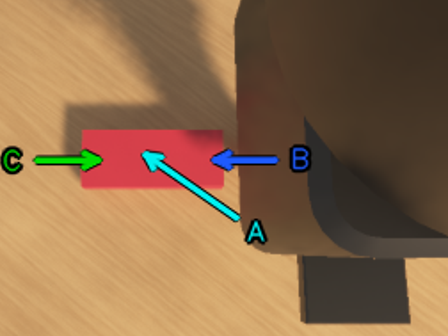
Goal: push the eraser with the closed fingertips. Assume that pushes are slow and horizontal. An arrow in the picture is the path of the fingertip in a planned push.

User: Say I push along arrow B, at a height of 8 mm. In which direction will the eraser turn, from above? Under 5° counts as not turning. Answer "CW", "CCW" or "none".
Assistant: none
